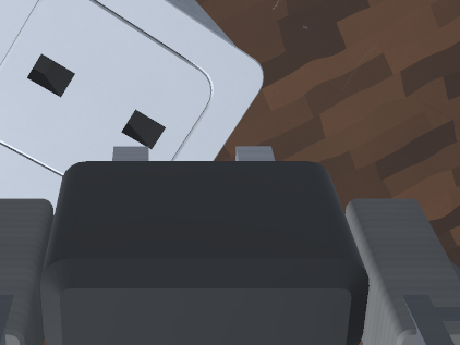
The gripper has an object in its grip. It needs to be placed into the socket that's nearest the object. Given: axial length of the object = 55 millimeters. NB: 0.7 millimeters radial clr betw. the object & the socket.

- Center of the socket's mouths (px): [98, 103]
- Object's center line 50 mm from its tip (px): [203, 302]
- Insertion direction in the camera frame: [-0.28, -0.42, 0.86]
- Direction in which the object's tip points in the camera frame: [0.00, -0.50, 0.87]
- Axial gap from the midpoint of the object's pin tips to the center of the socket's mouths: 21.7 mm
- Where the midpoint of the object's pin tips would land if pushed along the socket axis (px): [158, 120]

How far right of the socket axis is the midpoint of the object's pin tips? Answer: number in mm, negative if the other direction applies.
12.1

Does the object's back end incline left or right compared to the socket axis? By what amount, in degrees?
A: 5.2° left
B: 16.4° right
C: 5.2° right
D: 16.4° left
D

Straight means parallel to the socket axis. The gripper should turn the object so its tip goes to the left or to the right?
So the tip goes to the left.

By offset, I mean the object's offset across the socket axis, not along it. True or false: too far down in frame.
True

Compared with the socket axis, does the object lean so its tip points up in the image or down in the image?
Up

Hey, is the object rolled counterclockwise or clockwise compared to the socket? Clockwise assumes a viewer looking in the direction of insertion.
Counterclockwise

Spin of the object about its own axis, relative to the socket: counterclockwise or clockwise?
Counterclockwise
